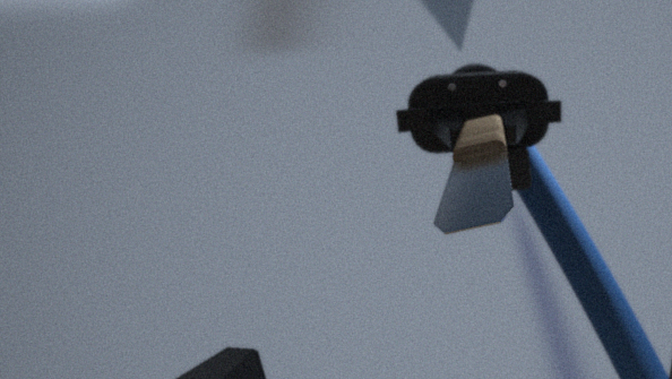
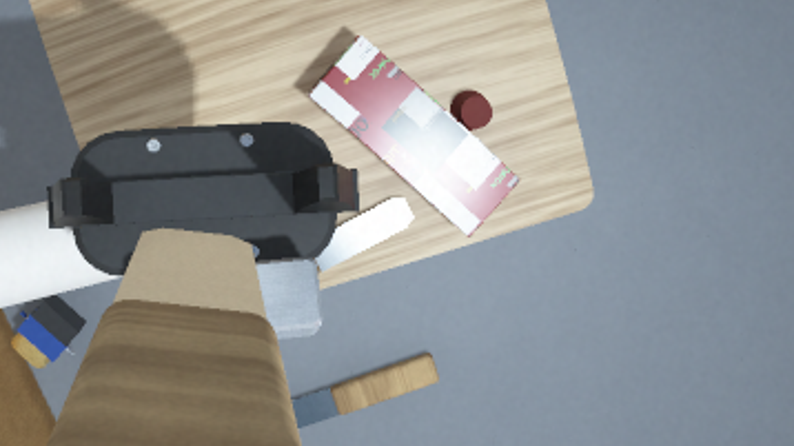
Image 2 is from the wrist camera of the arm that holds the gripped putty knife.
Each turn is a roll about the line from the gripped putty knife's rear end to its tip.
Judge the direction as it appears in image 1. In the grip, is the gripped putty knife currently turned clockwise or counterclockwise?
Counterclockwise

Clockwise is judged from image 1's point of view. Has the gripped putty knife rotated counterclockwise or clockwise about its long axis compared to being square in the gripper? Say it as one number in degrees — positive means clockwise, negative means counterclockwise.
-10

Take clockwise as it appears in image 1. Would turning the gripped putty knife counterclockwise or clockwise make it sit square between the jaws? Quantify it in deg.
10 degrees clockwise

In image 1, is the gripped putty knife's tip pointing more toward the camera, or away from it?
Toward

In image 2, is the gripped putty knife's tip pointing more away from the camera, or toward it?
Away
